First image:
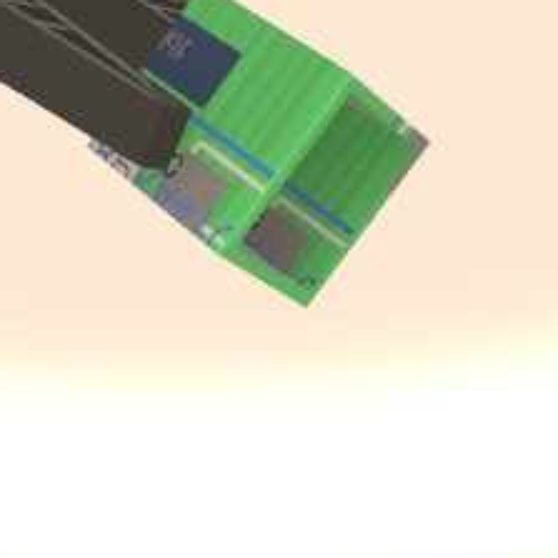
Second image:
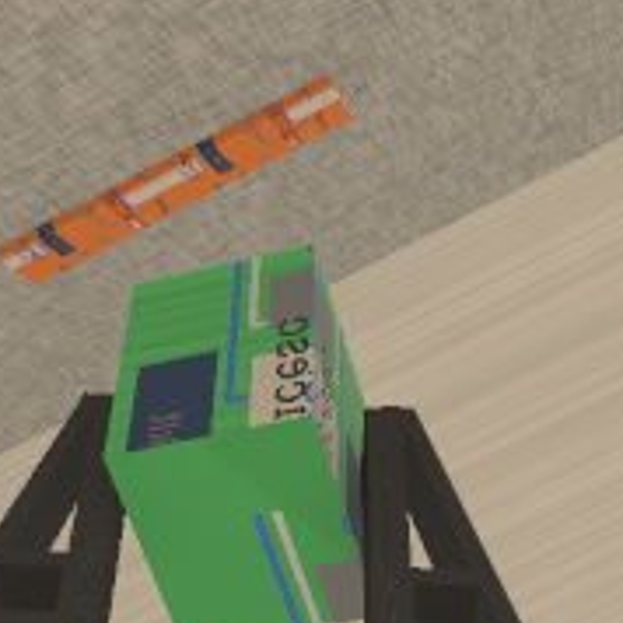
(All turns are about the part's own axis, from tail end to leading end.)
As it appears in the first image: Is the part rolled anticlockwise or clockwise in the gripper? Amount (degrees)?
18° clockwise

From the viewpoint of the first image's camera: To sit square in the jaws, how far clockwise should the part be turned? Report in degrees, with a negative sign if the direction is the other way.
-18

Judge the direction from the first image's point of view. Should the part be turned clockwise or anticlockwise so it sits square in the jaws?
anticlockwise
